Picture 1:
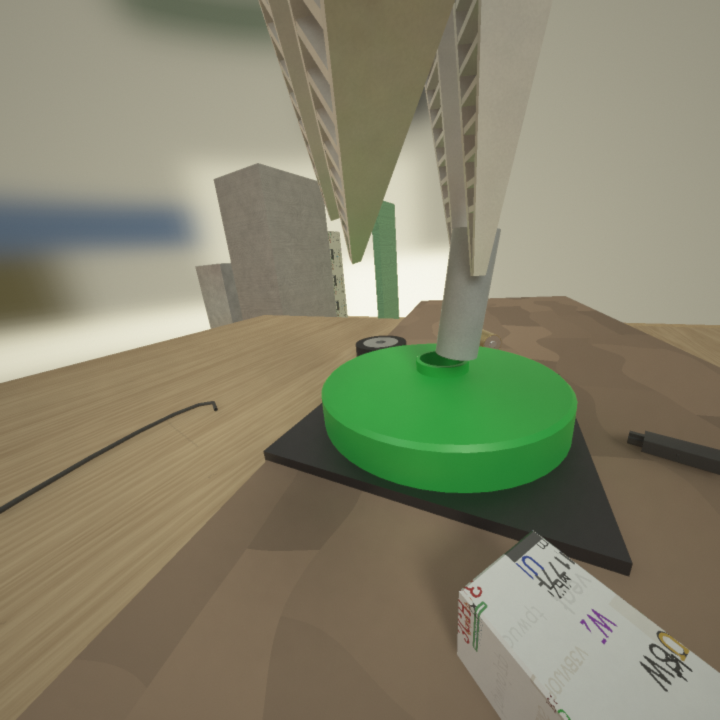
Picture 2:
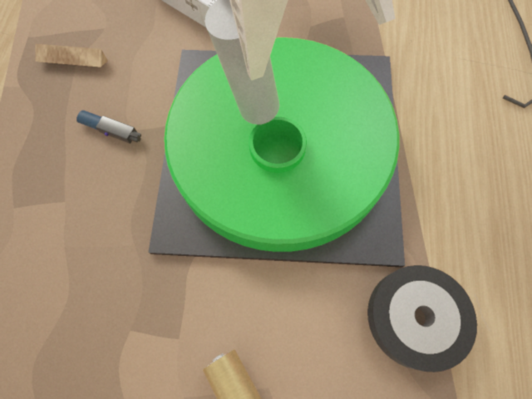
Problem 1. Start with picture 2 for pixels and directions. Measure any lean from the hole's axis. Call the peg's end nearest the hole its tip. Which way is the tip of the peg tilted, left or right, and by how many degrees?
Right, 7 degrees
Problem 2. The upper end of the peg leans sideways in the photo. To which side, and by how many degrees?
Left, 7°
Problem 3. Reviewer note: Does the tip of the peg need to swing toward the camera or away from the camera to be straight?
The tip needs to swing 2° toward the camera.
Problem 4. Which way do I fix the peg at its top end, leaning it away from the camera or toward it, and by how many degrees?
Away from the camera, 2°
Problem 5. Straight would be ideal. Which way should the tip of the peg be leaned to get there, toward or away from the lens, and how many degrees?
Toward the lens, 2°
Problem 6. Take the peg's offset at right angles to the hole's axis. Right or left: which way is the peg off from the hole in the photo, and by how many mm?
Left, 9.4 mm
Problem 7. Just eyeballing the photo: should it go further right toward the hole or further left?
It should go further right.
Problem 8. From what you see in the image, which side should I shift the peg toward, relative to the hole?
The right
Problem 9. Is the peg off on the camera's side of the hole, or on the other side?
the other side
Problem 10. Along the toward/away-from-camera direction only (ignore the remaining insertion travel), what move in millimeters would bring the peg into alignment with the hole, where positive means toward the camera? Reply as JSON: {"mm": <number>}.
{"mm": 16.2}
